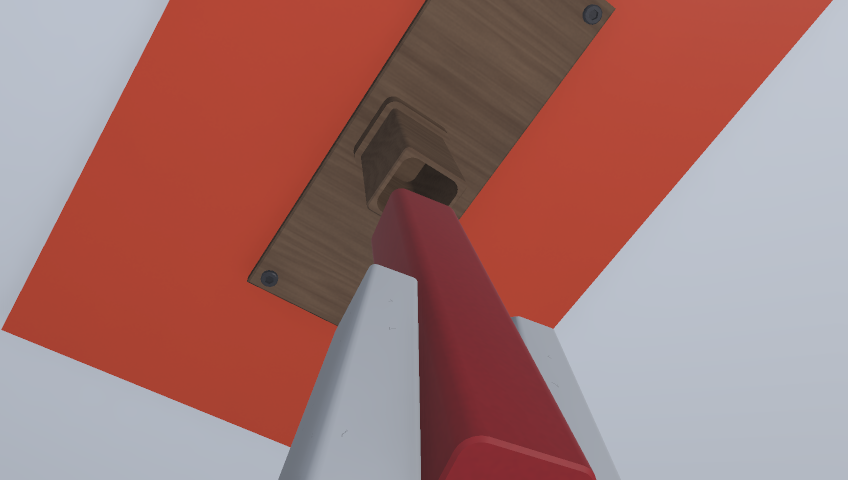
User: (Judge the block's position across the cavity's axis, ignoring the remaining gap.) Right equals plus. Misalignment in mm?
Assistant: -3.1 mm
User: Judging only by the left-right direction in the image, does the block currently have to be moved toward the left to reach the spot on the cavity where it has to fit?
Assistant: No
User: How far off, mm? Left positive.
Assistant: 3.1 mm
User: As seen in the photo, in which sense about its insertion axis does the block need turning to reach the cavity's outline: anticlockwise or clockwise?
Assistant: clockwise
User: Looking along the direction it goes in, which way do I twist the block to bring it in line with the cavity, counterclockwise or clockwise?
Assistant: Twist it 10.0° clockwise.
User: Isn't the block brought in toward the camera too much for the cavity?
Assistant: Yes
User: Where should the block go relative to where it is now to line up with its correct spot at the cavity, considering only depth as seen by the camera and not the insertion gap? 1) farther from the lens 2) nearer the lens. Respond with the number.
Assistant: 1
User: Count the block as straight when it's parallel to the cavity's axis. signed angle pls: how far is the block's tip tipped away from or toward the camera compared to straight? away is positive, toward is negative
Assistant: +5.0°
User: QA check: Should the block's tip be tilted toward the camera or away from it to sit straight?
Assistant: The tip should be tilted 5.0° toward the camera.
